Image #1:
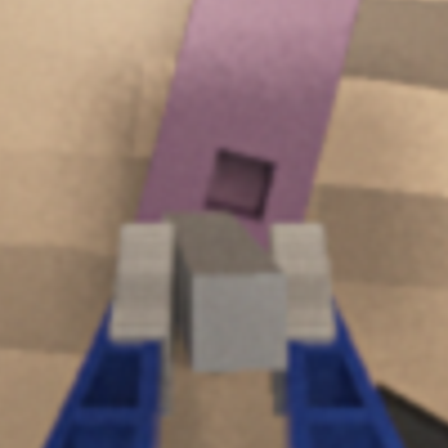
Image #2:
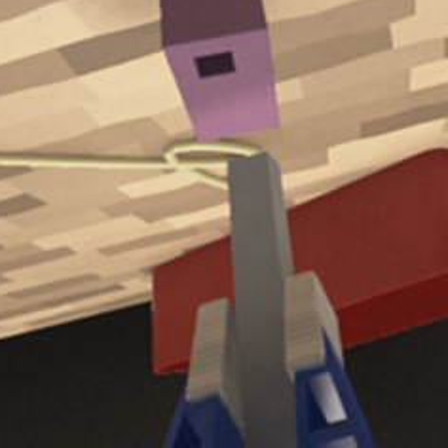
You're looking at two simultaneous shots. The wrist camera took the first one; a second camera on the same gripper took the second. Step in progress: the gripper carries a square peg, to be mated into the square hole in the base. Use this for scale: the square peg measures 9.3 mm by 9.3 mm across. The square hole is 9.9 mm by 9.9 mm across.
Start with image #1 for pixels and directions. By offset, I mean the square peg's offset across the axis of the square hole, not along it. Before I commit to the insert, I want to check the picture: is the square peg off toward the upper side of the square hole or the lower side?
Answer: It's off toward the lower side in the picture.

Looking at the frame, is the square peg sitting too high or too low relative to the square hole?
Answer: Too low

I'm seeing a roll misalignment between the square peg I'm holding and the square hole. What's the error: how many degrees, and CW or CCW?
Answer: 15° CCW

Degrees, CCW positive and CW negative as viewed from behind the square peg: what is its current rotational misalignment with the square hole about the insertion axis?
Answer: 15°

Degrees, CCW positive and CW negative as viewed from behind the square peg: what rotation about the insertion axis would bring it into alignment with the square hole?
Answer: -15°

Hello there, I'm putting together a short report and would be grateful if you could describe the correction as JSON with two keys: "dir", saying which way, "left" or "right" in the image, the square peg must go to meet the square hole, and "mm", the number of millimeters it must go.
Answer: {"dir": "right", "mm": 7}

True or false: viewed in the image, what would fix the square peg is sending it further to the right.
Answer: True

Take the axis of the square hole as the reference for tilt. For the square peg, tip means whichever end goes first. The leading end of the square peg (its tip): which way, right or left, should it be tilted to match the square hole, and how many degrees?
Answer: Right, 5°

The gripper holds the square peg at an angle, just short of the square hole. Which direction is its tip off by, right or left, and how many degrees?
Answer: Left, 5 degrees

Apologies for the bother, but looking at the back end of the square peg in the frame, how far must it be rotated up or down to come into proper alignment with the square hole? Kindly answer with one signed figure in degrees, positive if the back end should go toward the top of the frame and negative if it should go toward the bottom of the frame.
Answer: -3°

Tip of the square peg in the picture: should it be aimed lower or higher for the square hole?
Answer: higher
